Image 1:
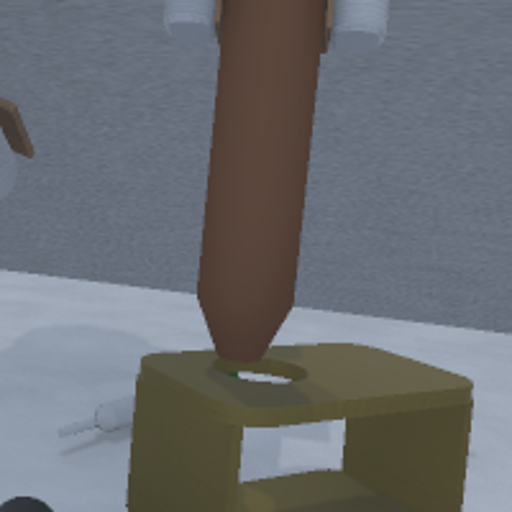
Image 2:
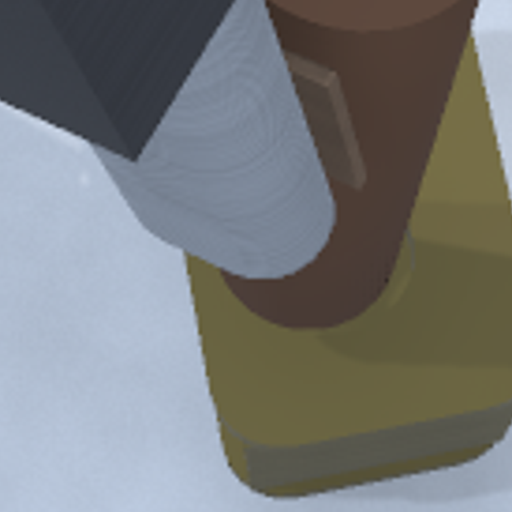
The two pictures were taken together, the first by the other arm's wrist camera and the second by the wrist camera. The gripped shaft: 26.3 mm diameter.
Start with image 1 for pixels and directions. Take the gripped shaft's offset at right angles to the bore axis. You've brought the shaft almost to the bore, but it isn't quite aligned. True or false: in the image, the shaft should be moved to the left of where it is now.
False
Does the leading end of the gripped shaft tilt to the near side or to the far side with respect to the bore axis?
far side
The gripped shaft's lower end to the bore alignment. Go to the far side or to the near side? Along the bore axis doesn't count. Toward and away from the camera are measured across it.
near side
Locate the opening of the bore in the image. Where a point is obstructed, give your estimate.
[259, 368]
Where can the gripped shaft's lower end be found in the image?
[238, 356]
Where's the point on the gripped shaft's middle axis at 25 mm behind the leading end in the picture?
[248, 266]
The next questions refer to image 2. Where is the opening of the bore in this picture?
[328, 251]
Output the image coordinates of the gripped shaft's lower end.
[302, 274]
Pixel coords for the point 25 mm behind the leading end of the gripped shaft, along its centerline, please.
[309, 222]
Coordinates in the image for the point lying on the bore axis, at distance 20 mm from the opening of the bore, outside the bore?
[330, 208]
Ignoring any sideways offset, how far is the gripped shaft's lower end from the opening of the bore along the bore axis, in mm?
2.3 mm
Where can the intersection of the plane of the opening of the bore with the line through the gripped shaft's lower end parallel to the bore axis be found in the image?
[302, 278]
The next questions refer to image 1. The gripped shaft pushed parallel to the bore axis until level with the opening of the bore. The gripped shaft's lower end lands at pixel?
[238, 364]
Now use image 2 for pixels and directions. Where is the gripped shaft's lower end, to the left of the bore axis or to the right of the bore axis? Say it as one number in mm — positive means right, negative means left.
-3.9
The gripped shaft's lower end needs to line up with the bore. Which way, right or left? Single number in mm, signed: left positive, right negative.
-3.9
